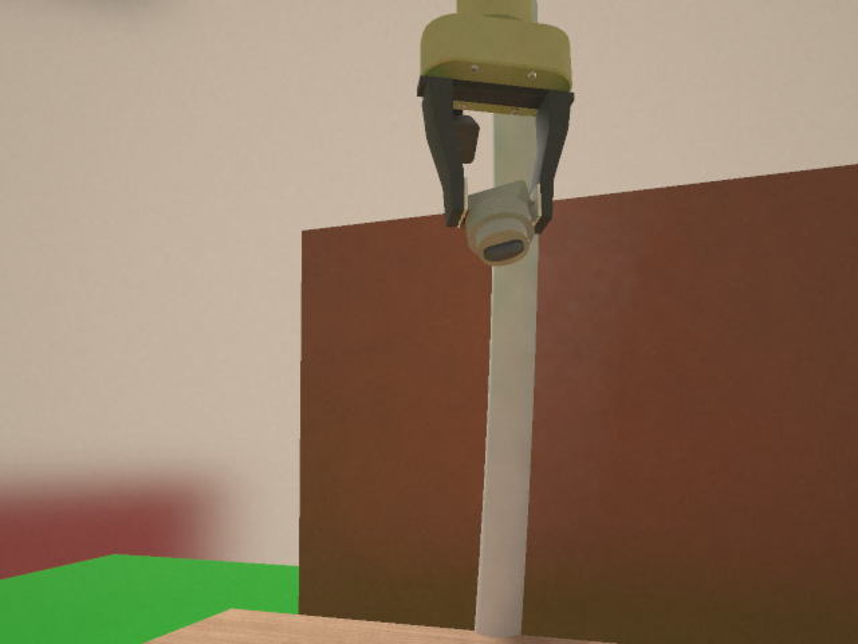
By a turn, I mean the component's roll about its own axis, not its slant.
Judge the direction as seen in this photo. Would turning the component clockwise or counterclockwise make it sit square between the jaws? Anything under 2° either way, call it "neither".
Clockwise
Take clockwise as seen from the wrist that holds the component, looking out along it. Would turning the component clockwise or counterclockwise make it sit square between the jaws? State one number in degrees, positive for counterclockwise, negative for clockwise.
26.6
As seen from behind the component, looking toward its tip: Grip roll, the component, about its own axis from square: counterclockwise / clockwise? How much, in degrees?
Clockwise, 26.6°
